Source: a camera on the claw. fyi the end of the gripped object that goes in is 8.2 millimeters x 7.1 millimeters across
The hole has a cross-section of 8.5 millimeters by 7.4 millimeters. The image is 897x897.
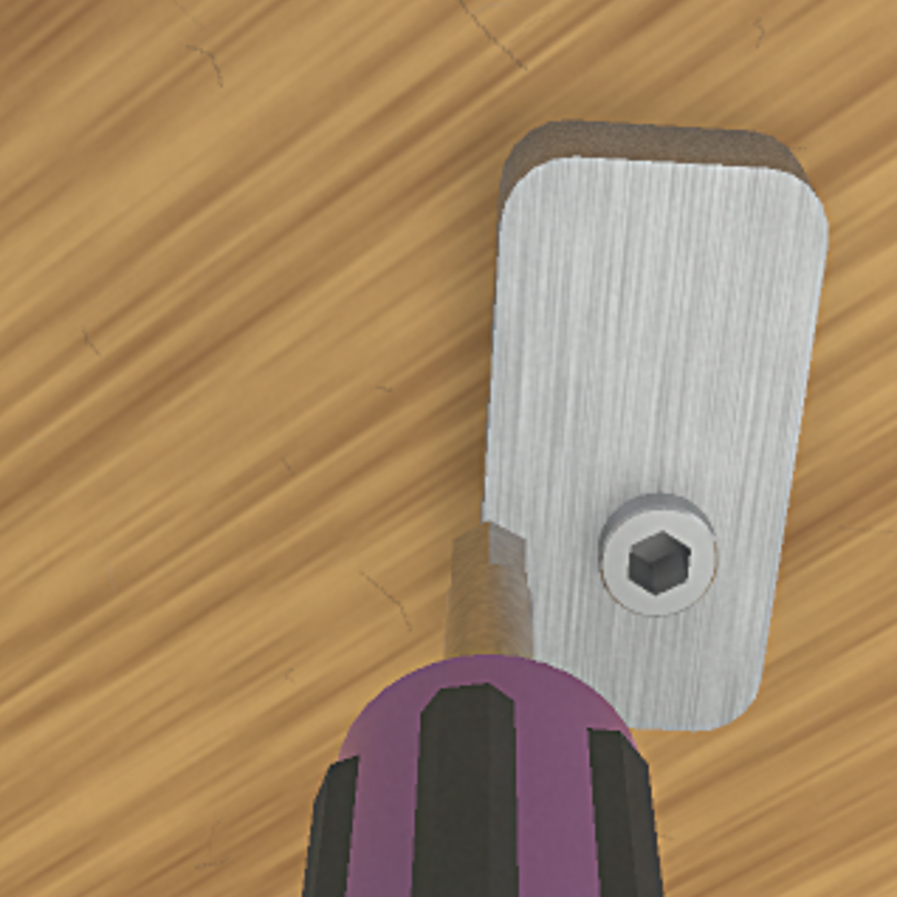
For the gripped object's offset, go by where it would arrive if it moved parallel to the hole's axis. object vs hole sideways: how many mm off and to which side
18.2 mm, left

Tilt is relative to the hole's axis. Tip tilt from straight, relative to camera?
2° toward the camera.

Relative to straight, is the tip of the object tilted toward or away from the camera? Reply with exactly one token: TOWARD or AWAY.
TOWARD

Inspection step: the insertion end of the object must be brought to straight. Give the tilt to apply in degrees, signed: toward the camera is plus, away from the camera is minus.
-2°

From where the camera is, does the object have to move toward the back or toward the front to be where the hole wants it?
back

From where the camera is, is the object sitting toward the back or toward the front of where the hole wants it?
front

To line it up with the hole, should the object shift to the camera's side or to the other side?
the other side
